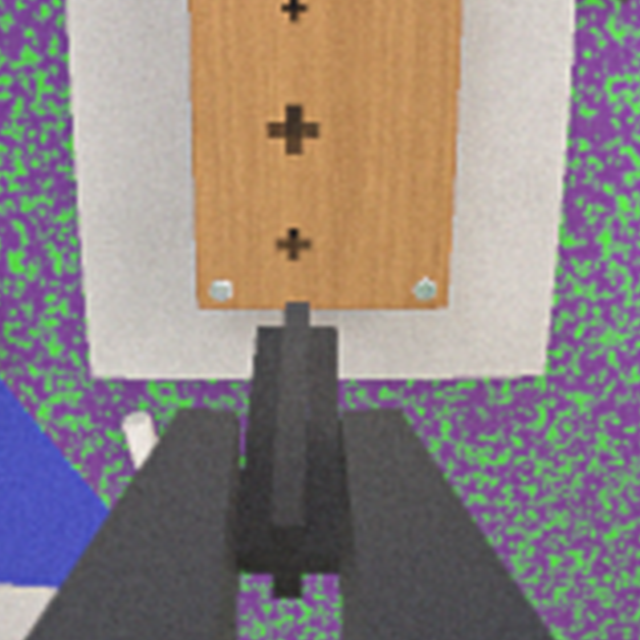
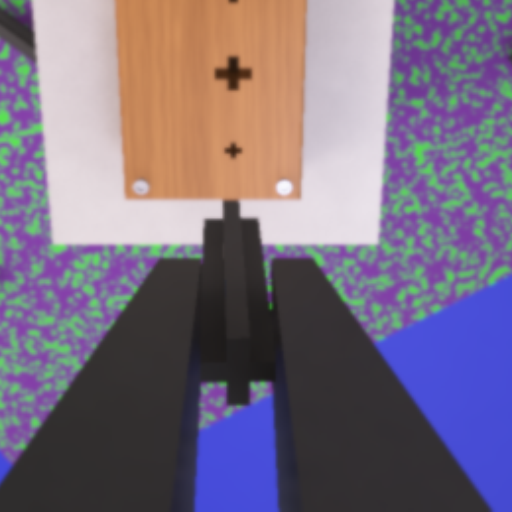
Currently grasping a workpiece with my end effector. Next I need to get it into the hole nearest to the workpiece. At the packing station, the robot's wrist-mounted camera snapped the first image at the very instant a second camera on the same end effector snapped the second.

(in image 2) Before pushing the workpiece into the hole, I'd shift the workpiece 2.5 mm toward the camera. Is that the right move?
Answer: Not yet. That move goes the wrong way. Tilt the workpiece's rear end 5 degrees away from the camera, pivoting on its tip. Move the workpiece 2.5 mm away from the camera. Then slide it straight in.
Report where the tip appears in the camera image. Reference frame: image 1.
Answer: [297, 336]
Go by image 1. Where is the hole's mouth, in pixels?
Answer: [293, 130]
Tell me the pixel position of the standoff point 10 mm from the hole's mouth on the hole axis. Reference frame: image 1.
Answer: [294, 144]
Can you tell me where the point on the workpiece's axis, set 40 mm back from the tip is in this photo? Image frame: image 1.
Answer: [287, 553]
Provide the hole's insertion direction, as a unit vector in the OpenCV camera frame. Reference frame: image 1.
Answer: [0.00, -0.27, 0.96]
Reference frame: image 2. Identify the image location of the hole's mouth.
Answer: [233, 73]
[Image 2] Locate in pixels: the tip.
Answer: [231, 225]
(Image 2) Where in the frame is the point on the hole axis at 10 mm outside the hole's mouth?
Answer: [233, 86]
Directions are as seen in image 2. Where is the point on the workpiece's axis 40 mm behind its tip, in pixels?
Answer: [237, 365]
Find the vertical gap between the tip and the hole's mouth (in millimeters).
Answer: 85.4 mm
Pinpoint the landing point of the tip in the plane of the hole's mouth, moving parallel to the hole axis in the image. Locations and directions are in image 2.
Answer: [233, 65]
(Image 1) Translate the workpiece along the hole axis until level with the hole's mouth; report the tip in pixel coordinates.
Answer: [294, 142]
